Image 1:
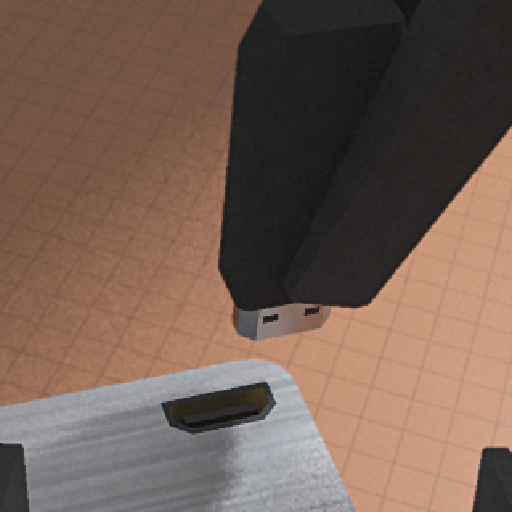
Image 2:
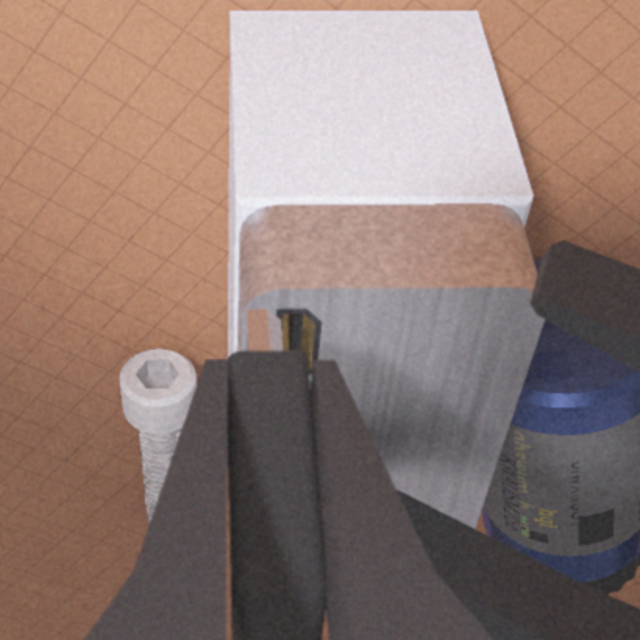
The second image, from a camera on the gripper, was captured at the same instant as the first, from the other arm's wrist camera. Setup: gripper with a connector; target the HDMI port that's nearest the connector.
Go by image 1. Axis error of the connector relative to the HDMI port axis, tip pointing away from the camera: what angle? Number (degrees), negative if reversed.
0.2

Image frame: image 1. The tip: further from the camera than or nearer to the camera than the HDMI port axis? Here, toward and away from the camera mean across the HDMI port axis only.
further

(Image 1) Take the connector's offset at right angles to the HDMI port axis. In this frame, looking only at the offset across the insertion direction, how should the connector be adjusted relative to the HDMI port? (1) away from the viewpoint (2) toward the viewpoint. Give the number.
2

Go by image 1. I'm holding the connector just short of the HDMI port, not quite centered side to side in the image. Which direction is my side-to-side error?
Rightward.
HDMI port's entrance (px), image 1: (221, 409)
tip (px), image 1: (282, 324)
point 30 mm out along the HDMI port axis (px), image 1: (237, 250)
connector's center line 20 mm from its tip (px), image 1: (300, 215)
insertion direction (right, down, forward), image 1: [-0.07, 0.61, 0.79]
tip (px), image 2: (262, 343)
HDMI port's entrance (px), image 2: (297, 346)
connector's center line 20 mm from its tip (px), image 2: (269, 461)
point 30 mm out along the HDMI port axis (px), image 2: (309, 515)
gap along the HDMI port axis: 8.8 mm
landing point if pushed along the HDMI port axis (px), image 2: (260, 297)
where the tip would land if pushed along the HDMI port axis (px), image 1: (276, 366)
